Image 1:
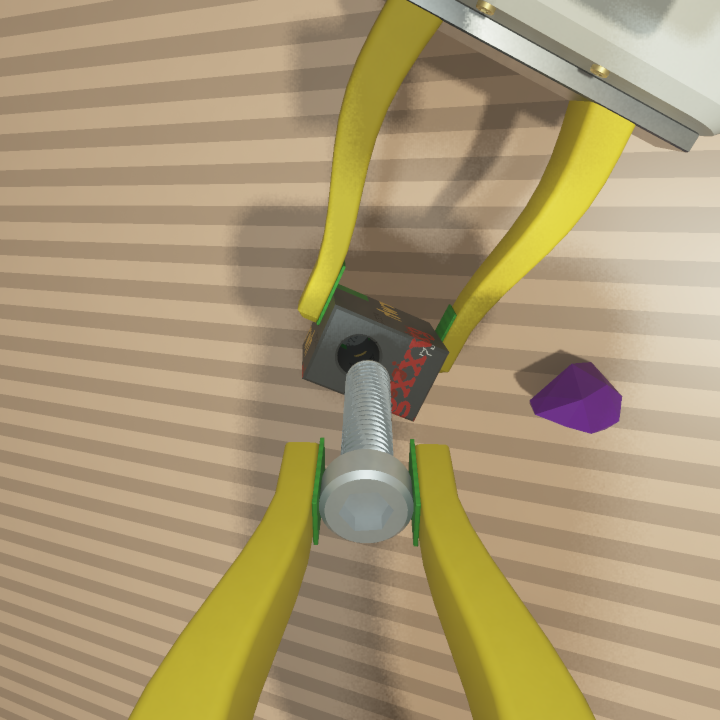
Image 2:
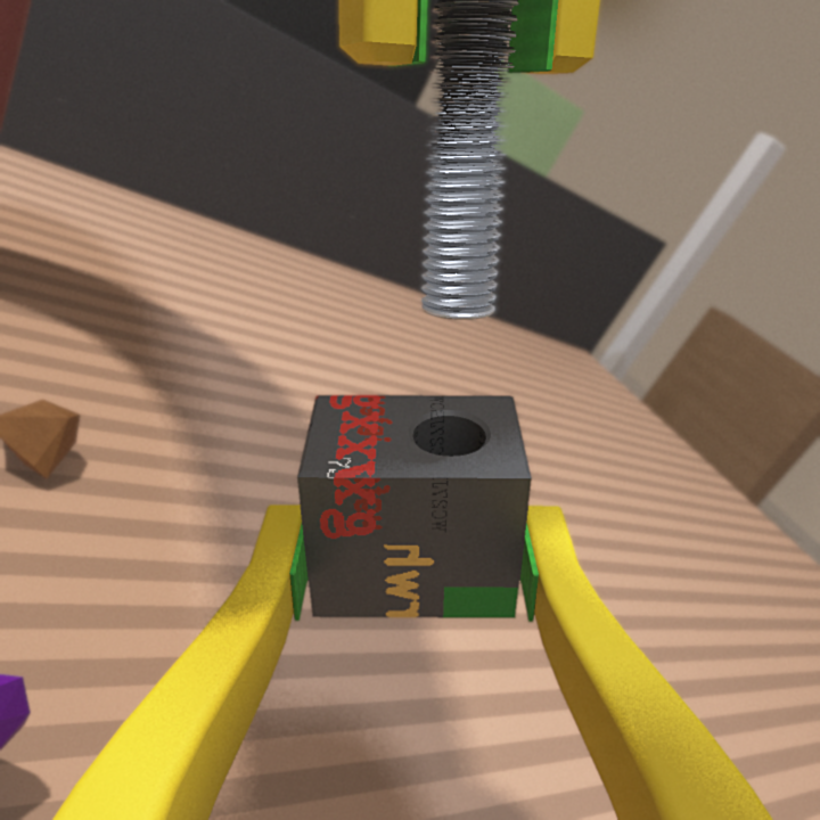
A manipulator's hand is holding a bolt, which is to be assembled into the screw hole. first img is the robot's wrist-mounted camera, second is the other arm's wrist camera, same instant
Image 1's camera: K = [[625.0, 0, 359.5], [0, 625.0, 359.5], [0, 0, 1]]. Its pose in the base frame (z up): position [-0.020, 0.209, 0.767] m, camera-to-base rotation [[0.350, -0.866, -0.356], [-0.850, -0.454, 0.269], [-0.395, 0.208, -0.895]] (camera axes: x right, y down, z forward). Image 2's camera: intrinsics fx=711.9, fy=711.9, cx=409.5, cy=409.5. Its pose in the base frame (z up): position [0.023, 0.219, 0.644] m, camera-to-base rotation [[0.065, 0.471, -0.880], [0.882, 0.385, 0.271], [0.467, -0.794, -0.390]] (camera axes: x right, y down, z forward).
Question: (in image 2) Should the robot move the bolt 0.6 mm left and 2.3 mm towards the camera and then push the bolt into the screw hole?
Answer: No. That move goes the wrong way. Tilt the bolt's tail end 10° towards the camera, pivoting on its tip. Shift the bolt 0.6 mm left and 2.3 mm away from the camera. Then push it straight in.
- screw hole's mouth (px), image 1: (358, 356)
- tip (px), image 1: (367, 378)
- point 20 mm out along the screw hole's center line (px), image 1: (364, 380)
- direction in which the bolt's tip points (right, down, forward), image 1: [0.02, -0.46, 0.89]
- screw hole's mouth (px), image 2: (449, 432)
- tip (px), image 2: (457, 310)
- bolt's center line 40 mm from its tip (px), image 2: (473, 24)
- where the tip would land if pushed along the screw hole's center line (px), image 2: (452, 439)
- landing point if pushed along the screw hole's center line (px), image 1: (360, 349)
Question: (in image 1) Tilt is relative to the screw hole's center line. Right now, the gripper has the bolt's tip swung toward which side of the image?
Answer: Right
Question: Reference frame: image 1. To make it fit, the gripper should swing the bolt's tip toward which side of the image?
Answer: Left
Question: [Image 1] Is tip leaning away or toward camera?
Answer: toward
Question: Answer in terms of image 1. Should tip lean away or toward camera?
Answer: away
